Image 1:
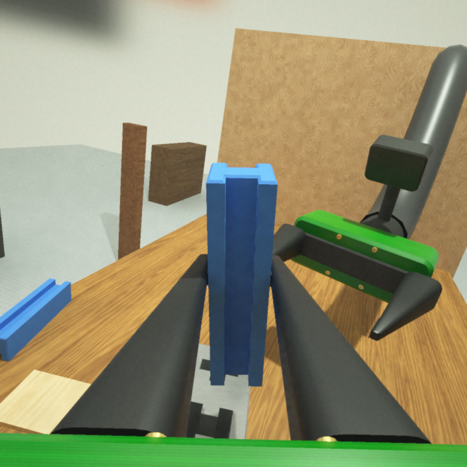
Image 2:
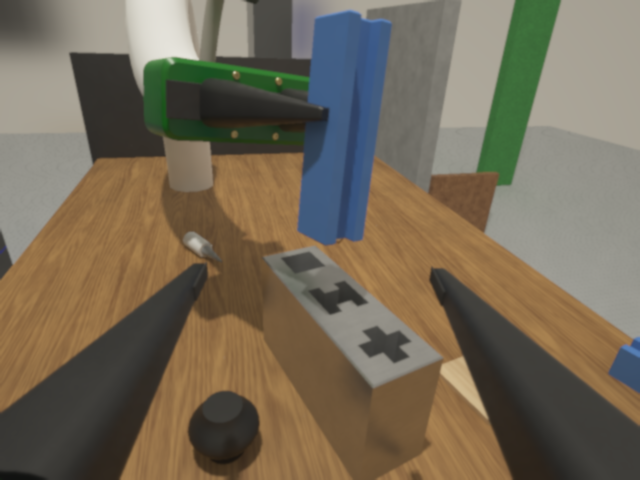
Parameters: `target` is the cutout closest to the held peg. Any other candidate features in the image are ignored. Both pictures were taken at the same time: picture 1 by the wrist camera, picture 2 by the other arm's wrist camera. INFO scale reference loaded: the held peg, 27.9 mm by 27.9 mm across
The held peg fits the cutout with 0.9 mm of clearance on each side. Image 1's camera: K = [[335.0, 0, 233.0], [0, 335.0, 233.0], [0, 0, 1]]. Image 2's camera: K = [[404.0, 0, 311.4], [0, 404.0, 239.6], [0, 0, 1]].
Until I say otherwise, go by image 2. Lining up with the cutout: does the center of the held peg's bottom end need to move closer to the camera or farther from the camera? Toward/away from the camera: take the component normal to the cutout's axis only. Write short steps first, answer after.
Image 2: tip at [329, 236], cutout at [337, 296]
Image 1: tip at [236, 366], cutout at [207, 425]
Let g be the gap along the axis, d the offset away from image 2's camera, and s the offset to the right in image 2
s ≈ -7.9 mm
In image 2 it looks 34.6 mm out along the axis: 0.82 g + 0.57 d + 0.01 s = 34.6
In image 1 it looks 31.5 mm out along the axis: 0.64 g - 0.63 d + 0.45 s = 31.5
Solving: g = 47.5 mm, d = -7.4 mm
=> farther
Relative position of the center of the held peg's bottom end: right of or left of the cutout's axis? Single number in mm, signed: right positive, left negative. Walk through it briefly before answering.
Tip at [329, 236], cutout at [337, 296]
Gap along the axis ≈ 47.5 mm
Pushed straight in, it lands at [325, 302]
Its miss has a component of 12.1 px left
Scale that way ≈ 1.53 px/mm
Offset = 12.1 / 1.53 = 7.9 mm
=> -7.9
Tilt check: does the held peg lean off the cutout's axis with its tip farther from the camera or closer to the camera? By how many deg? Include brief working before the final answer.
Tip at [329, 236]
50 mm back along its center line: [338, 151]
If it were straight, that would be at [334, 153]
The difference has a component of 3.8 px farther from the camera
At about 0.47 px/mm, that's 3.8 / 0.47 = 8.1 mm
Its rear end leans asin(8.1 / 50) = 9° that way, so its tip points closer to the camera
=> closer, 9 deg
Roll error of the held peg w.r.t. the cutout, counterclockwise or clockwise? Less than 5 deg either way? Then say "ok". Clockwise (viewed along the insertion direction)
counterclockwise
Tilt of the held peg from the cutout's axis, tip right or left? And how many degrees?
left, 2 deg
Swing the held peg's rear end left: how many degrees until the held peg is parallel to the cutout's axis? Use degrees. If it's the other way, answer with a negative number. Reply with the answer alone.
2
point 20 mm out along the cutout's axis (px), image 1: [211, 401]
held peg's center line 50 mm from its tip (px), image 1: [238, 296]
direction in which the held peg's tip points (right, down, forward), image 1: [-0.01, 0.89, 0.45]
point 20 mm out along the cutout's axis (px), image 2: [339, 270]
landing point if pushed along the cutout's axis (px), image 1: [224, 425]
